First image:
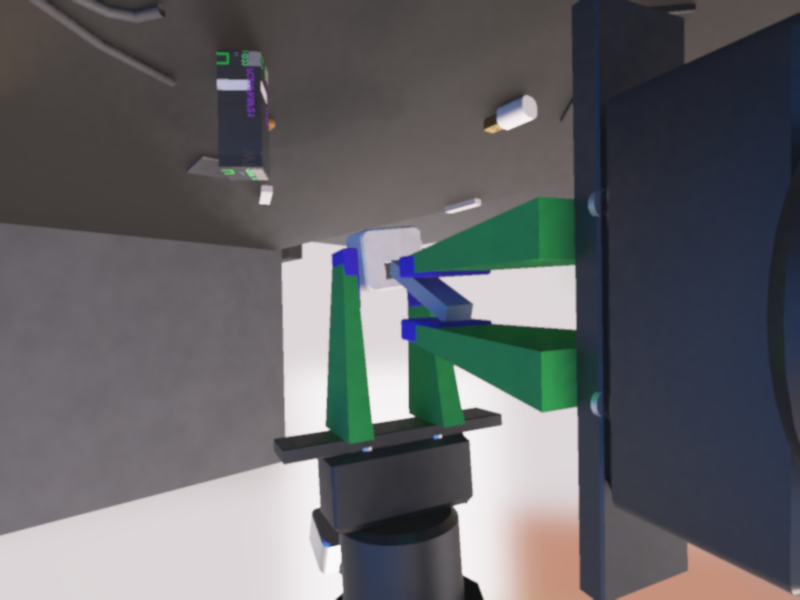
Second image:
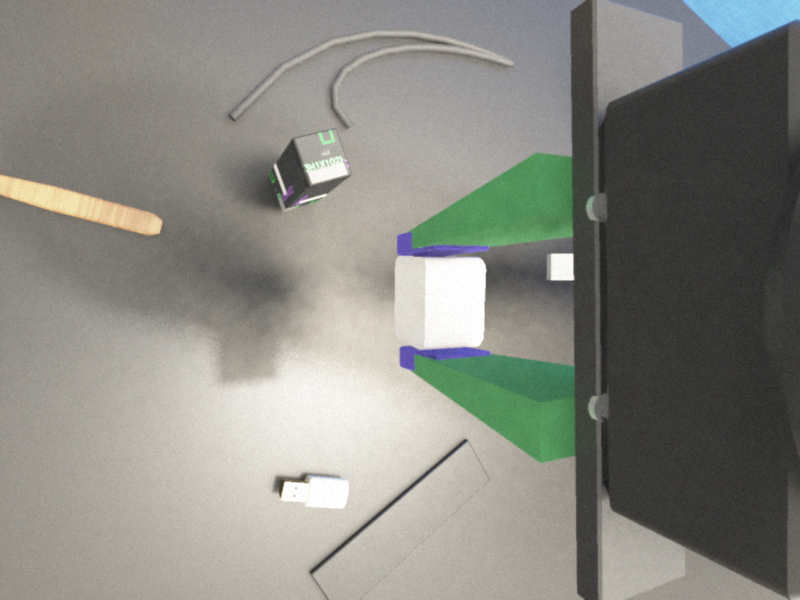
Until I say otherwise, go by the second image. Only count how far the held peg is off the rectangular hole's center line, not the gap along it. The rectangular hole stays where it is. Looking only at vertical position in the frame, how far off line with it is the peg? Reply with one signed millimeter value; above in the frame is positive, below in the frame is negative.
+11 mm
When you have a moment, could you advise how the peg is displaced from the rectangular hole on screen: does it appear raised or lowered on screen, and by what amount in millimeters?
Raised, 11 mm
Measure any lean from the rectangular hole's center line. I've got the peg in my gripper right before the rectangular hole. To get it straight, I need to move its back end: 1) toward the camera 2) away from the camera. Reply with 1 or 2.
2
